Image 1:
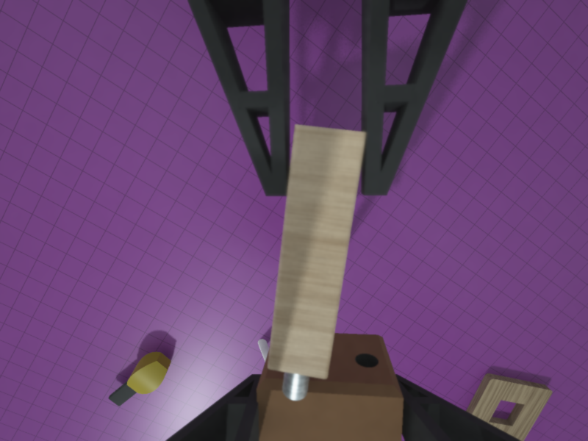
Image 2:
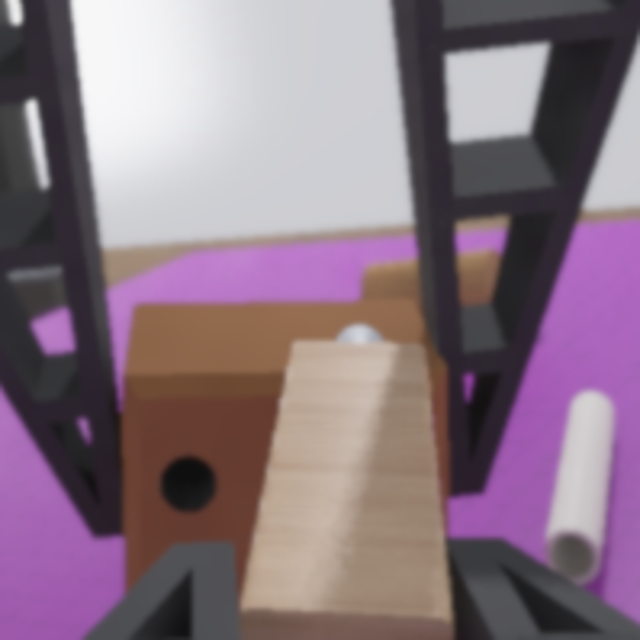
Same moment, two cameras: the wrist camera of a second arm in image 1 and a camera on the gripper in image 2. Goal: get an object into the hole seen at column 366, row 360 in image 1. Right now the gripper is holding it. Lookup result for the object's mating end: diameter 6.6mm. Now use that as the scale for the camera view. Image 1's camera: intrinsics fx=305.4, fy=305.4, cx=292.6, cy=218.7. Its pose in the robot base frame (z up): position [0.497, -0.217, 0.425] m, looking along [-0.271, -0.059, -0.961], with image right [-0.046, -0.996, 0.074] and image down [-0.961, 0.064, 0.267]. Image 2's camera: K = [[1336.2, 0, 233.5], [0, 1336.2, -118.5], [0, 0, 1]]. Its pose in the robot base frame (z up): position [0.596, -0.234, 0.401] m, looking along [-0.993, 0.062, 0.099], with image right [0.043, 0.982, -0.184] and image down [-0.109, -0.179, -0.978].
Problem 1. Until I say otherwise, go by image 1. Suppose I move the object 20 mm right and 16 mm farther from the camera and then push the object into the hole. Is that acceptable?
Not yet. Swing the object's rear end 8° left, pivoting on its tip. Then make that move, and guide it straight in.
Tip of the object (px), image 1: [294, 391]
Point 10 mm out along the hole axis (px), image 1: [367, 330]
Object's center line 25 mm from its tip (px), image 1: [306, 304]
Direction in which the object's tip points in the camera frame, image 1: [-0.12, 0.97, 0.20]
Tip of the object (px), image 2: [359, 352]
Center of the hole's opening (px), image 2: [188, 484]
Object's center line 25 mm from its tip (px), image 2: [356, 434]
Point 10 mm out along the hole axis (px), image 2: [187, 524]
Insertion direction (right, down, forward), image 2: [-0.03, -0.01, 1.00]
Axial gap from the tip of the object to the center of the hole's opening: 1 mm
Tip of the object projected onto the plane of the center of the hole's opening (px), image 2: [359, 351]
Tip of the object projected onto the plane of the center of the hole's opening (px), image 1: [294, 393]

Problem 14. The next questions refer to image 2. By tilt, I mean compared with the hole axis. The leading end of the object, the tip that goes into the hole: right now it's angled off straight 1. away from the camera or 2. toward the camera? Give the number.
1
